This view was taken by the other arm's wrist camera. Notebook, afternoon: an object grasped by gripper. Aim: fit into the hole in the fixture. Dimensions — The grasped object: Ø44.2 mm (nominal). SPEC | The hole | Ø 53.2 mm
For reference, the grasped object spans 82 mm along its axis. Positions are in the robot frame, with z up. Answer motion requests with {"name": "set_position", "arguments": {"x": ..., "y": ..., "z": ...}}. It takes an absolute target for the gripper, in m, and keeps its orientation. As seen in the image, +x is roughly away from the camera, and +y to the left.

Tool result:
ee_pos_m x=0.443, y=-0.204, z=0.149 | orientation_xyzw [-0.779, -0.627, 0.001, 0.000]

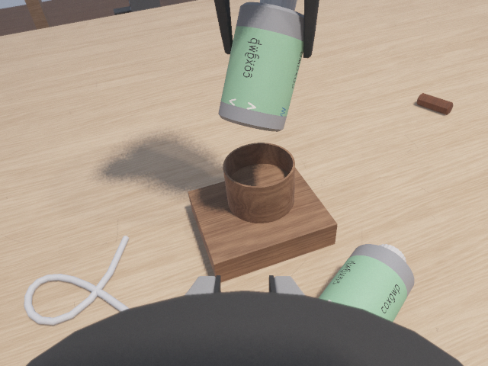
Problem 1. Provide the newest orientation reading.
[-0.779, -0.627, 0.001, 0.000]
